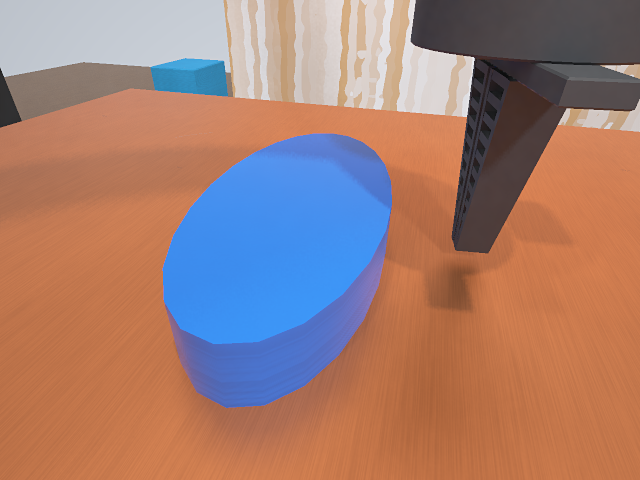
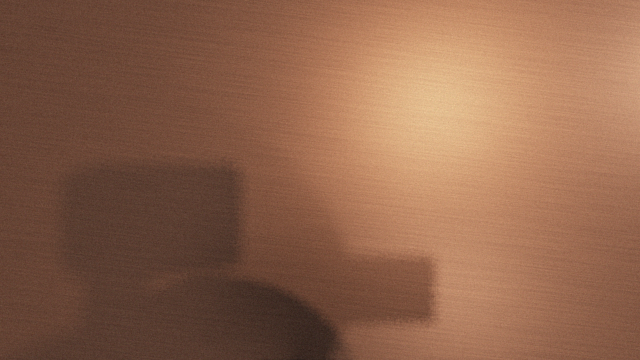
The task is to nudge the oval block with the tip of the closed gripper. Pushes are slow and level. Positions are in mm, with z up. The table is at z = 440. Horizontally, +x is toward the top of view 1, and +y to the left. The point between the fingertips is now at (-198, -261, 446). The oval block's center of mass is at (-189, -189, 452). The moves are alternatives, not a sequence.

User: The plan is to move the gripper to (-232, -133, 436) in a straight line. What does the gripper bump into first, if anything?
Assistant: The oval block

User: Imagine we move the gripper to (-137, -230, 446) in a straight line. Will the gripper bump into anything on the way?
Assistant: Yes

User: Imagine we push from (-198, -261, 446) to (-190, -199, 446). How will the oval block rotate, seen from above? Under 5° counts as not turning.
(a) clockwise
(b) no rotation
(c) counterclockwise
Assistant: b

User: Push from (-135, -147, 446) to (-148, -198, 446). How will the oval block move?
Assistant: It slides, and turns clockwise by about 25° (seen from above).

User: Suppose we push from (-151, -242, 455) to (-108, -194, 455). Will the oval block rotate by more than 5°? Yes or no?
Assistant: Yes

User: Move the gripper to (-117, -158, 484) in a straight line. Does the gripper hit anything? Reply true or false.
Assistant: true

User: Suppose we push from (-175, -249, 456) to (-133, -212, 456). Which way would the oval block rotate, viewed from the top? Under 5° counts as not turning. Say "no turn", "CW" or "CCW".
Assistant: CCW

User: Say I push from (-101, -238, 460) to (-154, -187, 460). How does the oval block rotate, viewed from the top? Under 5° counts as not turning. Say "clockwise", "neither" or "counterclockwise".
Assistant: counterclockwise

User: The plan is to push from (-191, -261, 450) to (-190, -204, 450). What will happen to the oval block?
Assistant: It slides along with almost no turn.

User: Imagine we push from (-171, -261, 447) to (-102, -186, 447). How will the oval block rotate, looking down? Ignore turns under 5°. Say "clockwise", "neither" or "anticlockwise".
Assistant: anticlockwise

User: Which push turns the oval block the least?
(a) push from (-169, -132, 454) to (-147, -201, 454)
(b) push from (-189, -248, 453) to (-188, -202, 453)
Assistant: (b)

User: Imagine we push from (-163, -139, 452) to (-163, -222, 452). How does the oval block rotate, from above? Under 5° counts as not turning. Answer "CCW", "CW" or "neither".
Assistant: CW

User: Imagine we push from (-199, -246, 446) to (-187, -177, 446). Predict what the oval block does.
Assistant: It slides along with almost no turn.
